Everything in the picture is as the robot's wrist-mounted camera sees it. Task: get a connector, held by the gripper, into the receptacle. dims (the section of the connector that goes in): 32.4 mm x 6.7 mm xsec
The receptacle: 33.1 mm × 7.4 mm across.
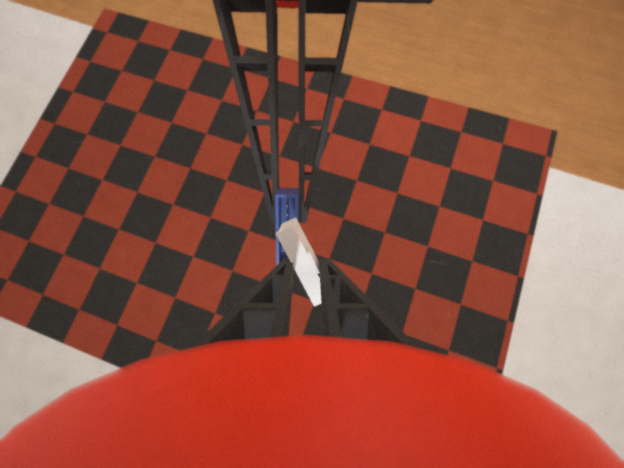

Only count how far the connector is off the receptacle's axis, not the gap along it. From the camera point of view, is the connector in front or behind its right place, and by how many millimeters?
Behind, 5 mm
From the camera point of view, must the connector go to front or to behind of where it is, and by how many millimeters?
To front, 5 mm
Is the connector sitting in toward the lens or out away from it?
out
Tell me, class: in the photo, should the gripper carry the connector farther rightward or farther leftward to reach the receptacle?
It should carry it farther leftward.
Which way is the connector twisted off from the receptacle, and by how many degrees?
Counterclockwise, 26°
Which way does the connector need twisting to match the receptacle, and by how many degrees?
Clockwise, 26°
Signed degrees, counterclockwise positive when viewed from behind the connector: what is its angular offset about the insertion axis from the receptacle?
+26
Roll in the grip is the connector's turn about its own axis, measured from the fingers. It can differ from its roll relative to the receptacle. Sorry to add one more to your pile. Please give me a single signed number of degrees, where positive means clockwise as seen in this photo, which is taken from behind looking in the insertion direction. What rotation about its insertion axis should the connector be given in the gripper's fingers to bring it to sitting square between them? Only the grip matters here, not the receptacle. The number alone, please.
26
